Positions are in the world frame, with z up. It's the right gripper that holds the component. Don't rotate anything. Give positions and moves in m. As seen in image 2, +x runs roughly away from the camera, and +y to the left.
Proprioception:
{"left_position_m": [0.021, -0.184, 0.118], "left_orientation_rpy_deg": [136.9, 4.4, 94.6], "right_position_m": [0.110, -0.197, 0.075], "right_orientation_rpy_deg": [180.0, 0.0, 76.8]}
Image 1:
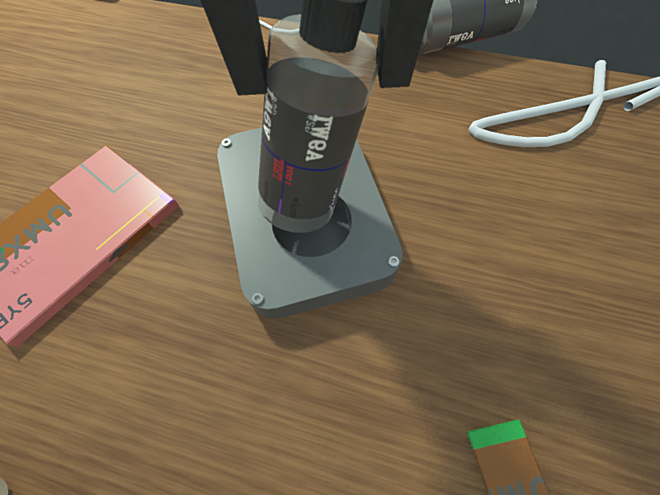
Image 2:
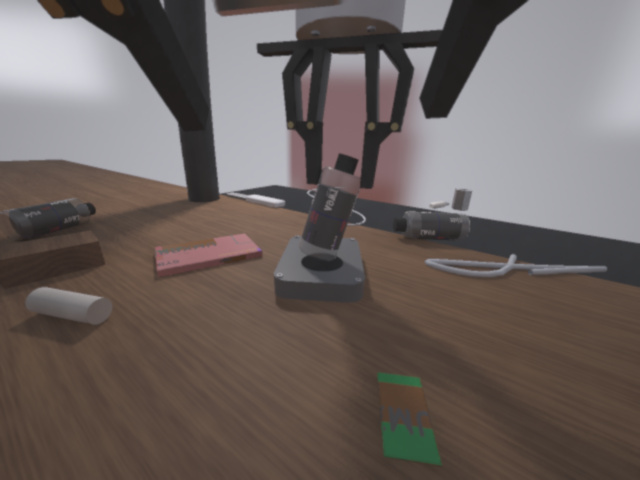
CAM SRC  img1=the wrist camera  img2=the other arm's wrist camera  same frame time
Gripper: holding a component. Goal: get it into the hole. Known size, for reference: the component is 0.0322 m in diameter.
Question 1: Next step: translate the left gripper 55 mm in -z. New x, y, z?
[0.021, -0.184, 0.063]
